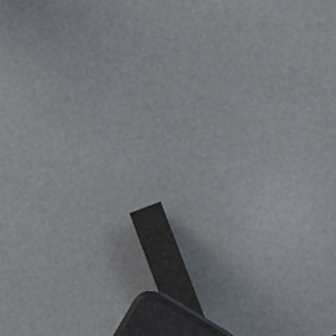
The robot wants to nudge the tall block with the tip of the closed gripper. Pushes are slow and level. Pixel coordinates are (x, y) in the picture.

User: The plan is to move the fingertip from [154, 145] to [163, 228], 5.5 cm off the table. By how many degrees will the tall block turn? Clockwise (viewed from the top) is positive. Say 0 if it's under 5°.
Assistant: 0
